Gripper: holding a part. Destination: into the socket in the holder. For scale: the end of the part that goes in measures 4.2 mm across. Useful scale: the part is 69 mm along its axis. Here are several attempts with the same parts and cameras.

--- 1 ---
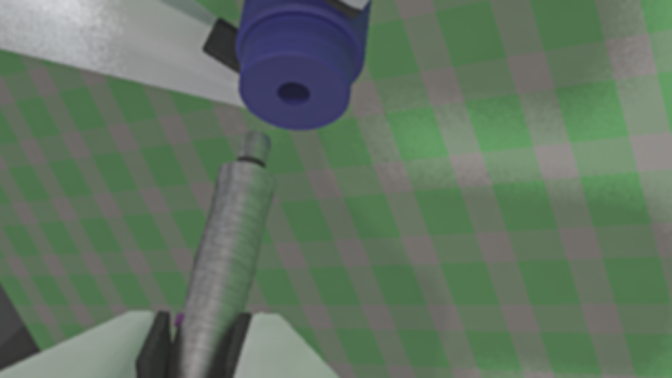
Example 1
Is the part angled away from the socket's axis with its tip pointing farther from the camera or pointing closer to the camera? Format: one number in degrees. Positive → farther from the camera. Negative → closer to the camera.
-9
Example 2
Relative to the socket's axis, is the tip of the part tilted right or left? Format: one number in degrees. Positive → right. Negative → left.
4
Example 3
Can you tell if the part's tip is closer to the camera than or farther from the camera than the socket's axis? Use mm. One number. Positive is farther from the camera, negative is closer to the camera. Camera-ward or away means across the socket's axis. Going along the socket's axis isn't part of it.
0.7
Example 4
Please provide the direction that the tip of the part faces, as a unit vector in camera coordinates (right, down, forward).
[0.21, -0.90, 0.39]

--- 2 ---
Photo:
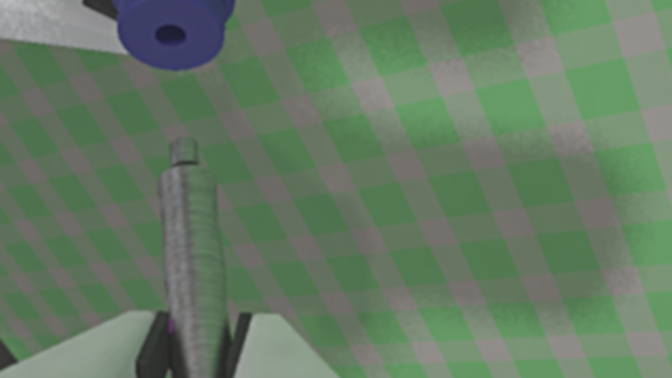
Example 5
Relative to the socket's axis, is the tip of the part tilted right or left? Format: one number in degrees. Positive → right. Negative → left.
-7
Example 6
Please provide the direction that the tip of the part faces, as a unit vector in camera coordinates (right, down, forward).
[-0.12, -0.87, 0.47]

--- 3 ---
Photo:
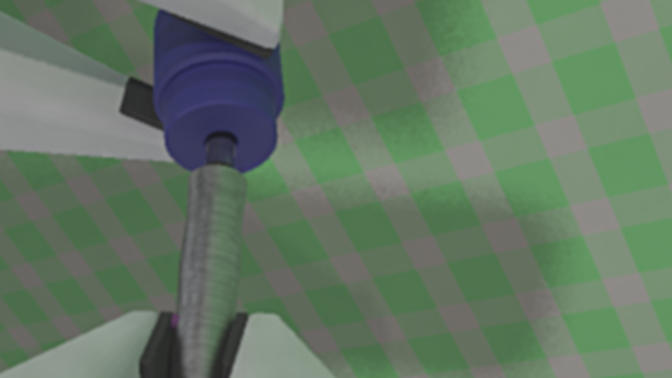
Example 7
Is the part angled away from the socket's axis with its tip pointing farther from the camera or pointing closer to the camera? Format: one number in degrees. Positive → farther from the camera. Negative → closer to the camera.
-4
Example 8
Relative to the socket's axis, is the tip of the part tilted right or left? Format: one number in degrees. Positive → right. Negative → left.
7
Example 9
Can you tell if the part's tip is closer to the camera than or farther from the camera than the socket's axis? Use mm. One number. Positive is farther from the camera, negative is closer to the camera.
0.0
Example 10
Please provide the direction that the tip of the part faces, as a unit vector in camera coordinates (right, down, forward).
[0.05, -0.87, 0.49]

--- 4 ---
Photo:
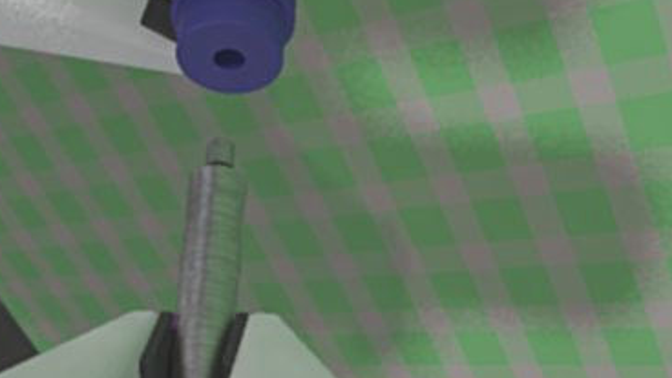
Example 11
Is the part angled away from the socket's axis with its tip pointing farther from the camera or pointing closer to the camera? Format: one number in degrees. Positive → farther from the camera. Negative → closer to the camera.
0
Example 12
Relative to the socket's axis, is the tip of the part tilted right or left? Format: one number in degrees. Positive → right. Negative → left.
0
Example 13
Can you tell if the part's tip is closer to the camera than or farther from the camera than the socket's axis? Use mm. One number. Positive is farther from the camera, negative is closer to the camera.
0.0
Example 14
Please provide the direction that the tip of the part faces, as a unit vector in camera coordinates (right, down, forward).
[0.05, -0.87, 0.49]

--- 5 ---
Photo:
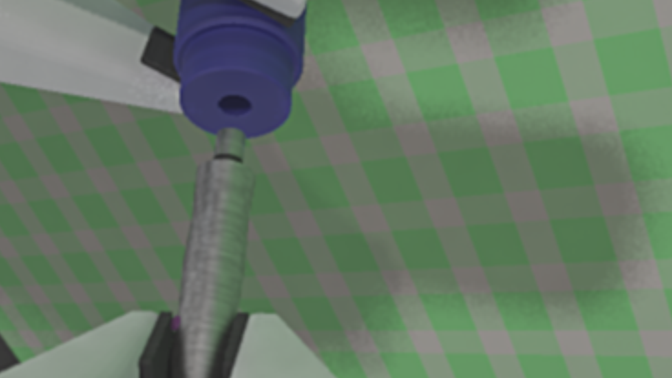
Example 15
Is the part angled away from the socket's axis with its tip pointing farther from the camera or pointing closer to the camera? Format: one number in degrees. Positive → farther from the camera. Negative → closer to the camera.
-6
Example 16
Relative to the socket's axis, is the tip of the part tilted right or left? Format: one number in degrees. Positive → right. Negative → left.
2
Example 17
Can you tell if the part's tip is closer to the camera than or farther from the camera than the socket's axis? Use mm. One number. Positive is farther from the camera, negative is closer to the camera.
-1.4
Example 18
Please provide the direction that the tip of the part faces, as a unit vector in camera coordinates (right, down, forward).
[0.09, -0.92, 0.39]

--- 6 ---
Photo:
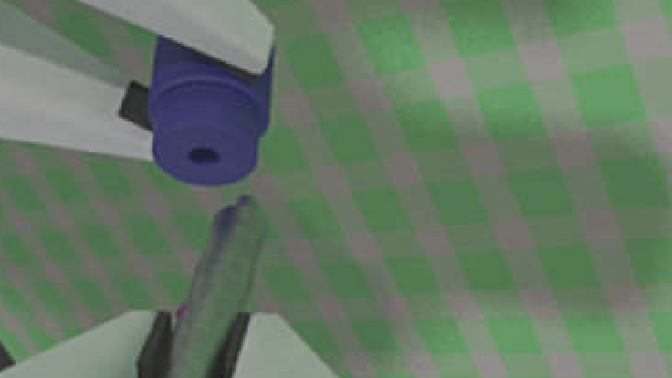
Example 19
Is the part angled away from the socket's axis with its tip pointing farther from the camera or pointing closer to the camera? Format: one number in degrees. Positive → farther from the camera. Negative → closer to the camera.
24
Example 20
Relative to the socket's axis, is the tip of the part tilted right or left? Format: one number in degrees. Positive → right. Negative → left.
8
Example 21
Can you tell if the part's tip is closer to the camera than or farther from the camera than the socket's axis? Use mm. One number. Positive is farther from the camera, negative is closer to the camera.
2.7
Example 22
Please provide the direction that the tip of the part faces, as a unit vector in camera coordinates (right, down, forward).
[0.14, -0.59, 0.80]

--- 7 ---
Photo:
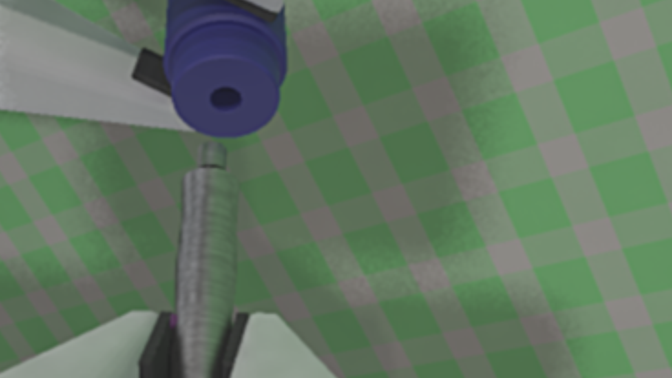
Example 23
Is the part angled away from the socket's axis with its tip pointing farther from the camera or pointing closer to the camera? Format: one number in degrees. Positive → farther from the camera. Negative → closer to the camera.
-8
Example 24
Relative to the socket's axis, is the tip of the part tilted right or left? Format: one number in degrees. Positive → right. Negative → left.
2
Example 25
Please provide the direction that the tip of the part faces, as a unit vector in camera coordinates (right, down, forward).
[0.01, -0.86, 0.52]

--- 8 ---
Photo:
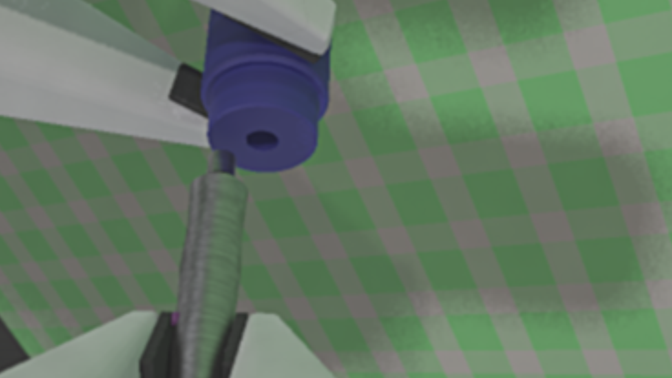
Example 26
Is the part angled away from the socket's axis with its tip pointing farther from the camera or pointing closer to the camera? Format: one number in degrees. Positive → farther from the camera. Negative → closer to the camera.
6
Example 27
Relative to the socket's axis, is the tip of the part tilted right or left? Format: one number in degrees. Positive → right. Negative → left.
1
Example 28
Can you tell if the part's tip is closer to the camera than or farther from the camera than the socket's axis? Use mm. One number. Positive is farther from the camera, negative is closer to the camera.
0.9
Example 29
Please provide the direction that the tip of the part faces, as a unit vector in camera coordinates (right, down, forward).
[0.05, -0.82, 0.57]
